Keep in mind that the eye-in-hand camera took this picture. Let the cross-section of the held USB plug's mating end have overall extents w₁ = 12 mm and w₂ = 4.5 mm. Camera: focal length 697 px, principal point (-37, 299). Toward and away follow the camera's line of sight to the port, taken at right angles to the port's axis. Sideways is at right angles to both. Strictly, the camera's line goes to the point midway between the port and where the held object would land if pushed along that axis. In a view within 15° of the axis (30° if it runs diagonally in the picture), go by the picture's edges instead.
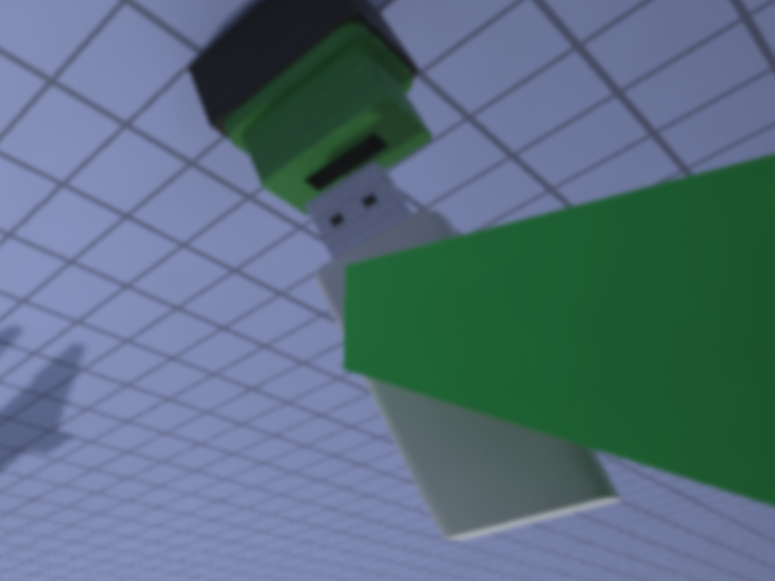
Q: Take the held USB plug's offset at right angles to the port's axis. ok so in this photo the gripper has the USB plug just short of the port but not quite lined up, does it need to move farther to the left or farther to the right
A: farther to the right

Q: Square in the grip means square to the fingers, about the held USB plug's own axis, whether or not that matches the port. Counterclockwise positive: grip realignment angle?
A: +20°

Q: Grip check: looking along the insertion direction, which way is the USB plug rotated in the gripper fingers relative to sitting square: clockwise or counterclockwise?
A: Clockwise

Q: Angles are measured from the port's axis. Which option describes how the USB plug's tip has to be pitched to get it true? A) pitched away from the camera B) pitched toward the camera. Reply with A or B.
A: A

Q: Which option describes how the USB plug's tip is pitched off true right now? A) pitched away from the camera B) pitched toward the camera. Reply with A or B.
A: B

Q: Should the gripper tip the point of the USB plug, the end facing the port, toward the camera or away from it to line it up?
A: Away from it
